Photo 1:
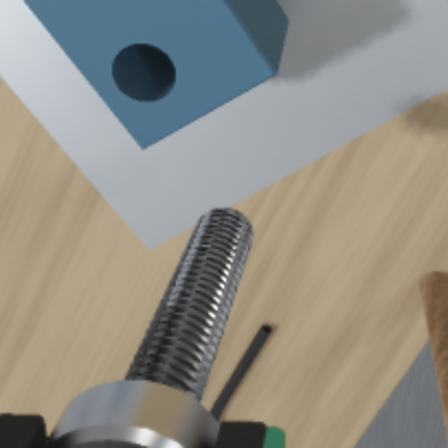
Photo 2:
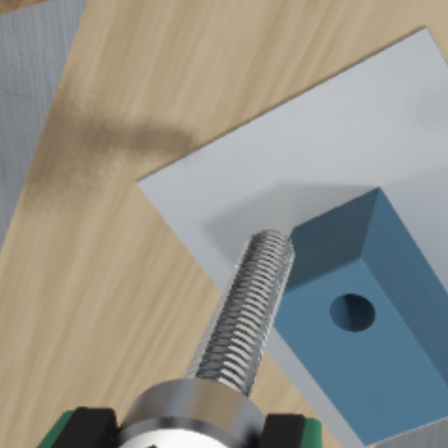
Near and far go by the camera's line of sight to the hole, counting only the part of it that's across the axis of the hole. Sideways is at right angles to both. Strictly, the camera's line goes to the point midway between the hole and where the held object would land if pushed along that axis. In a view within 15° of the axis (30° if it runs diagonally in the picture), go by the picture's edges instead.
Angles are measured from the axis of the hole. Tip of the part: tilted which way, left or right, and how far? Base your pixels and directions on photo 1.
4° to the right
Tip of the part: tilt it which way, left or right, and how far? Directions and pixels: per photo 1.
4° to the left
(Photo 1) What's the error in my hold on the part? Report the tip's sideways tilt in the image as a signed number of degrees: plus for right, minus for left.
4°
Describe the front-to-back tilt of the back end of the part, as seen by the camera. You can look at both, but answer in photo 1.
Leaning away from the camera
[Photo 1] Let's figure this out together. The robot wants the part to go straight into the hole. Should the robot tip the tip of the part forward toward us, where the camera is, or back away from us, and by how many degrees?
Back away from us, 2 degrees.
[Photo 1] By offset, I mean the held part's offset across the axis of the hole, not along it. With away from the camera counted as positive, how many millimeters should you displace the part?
-25.4 mm
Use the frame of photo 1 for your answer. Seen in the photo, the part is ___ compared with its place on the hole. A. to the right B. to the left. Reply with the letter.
A
